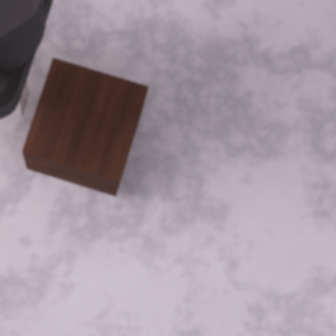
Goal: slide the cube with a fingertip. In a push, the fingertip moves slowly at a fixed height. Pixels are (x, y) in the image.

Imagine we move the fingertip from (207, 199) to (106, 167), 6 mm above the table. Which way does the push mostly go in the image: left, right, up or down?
left

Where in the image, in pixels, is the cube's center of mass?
(85, 129)

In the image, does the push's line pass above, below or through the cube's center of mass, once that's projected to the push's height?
Below it

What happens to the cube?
It slides, and turns clockwise by about 10° (seen from above).
